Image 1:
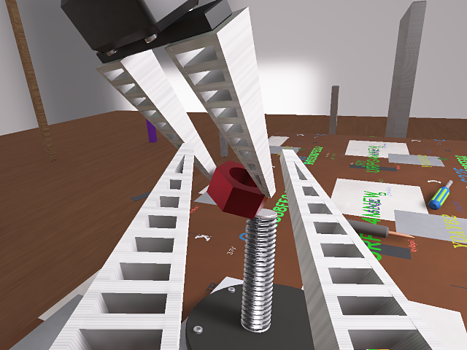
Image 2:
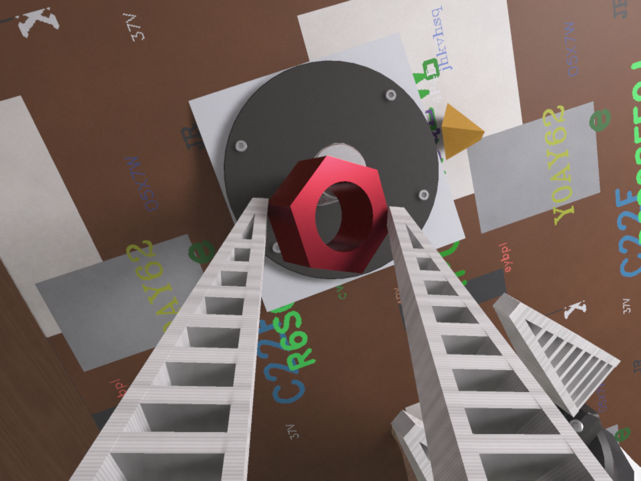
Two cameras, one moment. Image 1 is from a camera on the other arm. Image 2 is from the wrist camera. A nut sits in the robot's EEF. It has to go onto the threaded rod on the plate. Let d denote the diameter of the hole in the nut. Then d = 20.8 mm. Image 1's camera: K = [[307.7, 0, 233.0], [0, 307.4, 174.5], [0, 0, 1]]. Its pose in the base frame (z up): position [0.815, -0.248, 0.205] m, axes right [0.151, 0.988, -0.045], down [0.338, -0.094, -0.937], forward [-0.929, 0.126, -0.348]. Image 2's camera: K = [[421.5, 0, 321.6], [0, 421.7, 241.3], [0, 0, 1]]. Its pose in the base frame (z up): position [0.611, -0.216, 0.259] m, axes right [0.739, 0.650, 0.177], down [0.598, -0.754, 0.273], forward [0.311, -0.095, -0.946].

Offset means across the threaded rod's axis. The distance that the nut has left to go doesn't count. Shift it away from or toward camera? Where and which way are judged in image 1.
Away
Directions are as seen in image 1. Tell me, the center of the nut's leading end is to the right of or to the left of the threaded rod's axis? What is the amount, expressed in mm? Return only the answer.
17 mm left
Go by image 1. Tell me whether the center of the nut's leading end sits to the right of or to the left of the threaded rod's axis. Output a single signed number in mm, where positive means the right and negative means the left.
-17
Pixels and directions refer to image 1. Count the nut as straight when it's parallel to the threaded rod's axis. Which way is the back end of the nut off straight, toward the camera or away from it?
Toward the camera, by 18°.
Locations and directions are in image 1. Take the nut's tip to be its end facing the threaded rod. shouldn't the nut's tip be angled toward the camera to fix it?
yes
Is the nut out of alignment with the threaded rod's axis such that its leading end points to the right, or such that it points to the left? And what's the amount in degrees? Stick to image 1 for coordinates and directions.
19° left
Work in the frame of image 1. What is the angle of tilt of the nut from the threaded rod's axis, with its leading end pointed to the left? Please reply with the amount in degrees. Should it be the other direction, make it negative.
19
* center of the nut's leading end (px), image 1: (235, 200)
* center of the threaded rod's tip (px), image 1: (262, 211)
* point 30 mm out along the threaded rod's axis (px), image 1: (264, 164)
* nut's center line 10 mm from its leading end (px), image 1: (241, 186)
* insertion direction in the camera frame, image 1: [-0.04, 0.99, 0.14]
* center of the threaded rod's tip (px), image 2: (339, 171)
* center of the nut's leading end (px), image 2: (315, 215)
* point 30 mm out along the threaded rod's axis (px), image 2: (355, 159)
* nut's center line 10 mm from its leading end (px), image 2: (332, 216)
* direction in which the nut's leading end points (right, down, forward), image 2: [-0.53, -0.07, 0.85]
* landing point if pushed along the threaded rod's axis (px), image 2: (313, 216)
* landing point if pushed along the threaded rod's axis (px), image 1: (234, 213)
